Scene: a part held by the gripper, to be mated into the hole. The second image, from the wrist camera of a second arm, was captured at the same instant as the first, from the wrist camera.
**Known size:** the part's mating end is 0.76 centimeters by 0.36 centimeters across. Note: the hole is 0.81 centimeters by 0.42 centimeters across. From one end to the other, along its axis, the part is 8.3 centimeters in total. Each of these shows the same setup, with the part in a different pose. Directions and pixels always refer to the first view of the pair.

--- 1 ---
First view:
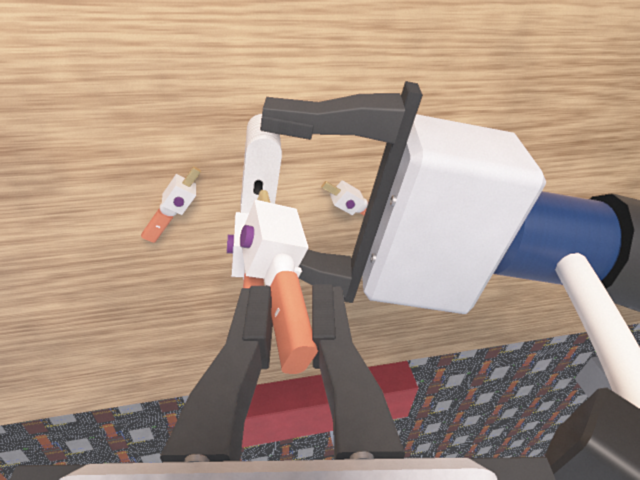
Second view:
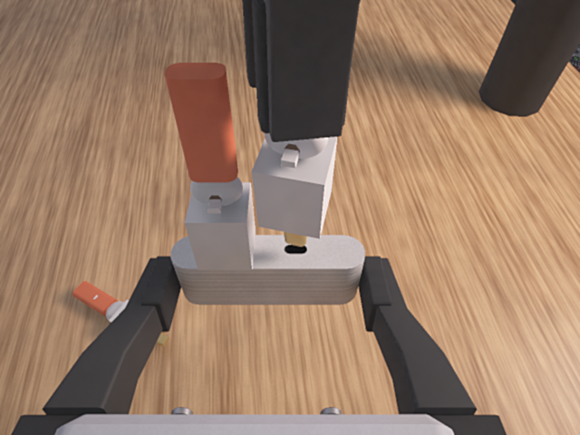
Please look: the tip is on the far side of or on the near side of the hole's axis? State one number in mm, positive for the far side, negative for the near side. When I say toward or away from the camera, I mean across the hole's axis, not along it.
0.3
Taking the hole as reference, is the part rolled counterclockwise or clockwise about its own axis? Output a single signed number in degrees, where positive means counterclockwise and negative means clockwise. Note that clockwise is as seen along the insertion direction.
-13.8
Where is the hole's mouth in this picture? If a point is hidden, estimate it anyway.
(258, 187)
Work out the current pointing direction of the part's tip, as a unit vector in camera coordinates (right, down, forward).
[-0.23, -0.65, 0.72]

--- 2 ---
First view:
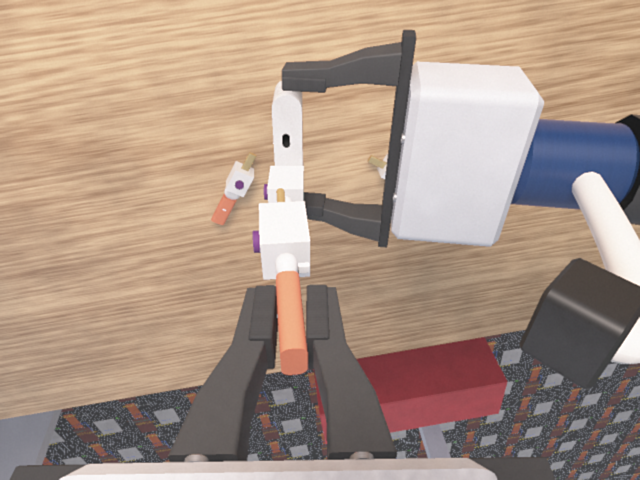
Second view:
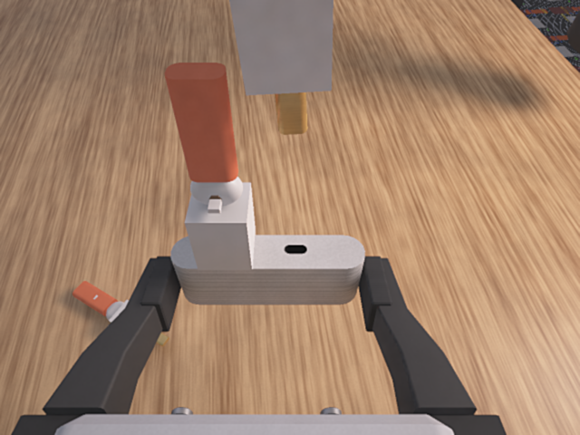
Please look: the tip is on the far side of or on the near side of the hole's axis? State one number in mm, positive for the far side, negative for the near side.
1.3
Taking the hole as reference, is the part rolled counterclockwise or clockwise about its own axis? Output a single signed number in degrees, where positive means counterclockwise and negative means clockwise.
0.0
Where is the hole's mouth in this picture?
(286, 140)
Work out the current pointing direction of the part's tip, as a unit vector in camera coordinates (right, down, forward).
[-0.11, -0.67, 0.74]

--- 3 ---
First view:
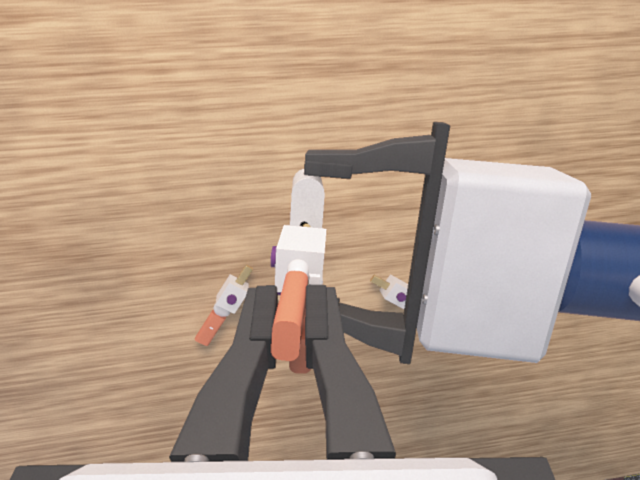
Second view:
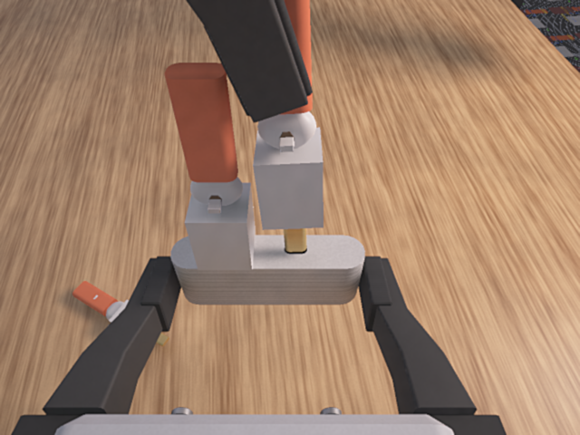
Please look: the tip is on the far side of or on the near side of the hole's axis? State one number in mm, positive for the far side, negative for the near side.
0.1
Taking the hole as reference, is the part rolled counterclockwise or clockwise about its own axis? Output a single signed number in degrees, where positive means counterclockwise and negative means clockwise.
-0.5
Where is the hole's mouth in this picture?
(303, 229)
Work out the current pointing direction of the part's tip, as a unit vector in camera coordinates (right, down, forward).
[0.04, -0.40, 0.92]

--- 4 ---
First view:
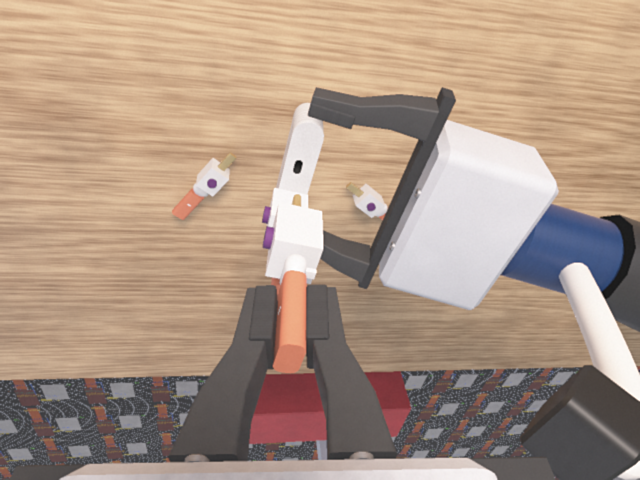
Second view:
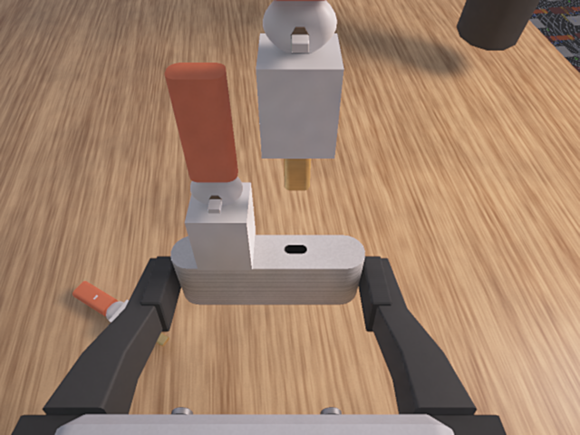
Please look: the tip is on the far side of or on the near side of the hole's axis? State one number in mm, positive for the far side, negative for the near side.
0.0
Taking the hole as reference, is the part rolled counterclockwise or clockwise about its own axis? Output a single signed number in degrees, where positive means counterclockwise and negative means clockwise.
0.0
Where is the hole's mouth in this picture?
(297, 167)
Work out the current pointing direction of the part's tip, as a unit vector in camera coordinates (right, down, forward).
[-0.02, -0.63, 0.78]

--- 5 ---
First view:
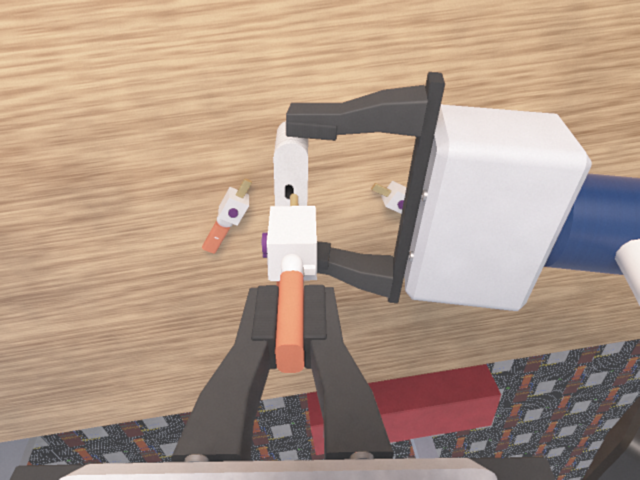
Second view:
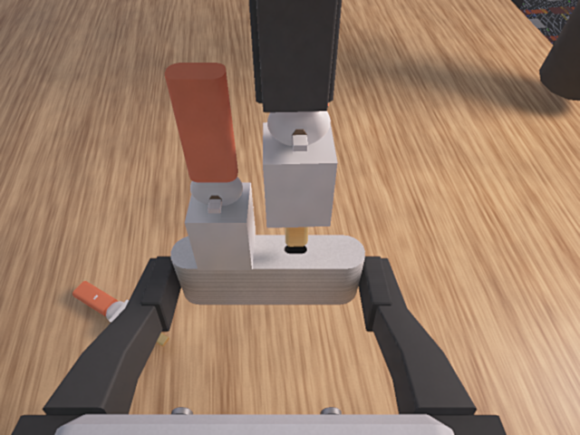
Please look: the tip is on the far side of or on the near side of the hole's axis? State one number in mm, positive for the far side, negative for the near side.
-0.3
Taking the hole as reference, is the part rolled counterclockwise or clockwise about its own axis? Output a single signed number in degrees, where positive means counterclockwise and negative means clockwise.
2.1
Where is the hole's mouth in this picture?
(289, 191)
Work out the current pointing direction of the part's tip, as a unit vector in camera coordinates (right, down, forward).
[-0.03, -0.63, 0.78]
